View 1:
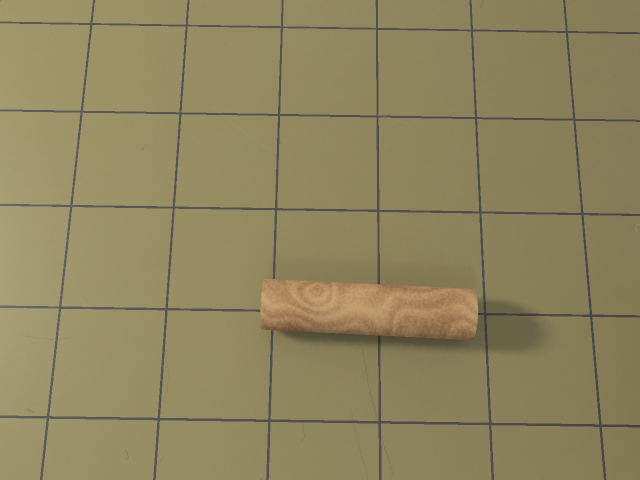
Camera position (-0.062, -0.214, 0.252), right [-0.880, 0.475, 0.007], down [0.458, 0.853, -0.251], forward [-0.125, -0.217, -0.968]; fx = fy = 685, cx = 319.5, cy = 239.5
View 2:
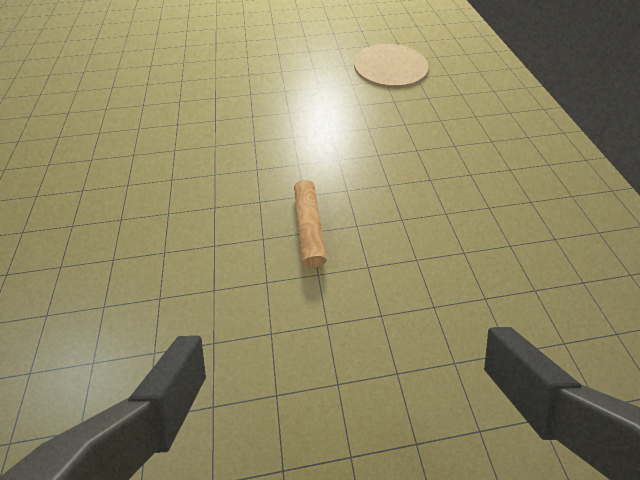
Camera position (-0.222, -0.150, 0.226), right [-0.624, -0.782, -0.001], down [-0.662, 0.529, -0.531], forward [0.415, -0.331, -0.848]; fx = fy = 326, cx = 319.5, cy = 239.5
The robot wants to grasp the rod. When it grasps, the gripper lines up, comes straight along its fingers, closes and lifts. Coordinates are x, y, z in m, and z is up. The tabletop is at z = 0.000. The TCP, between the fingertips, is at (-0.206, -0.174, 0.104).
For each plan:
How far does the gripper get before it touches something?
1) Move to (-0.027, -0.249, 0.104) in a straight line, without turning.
All the way
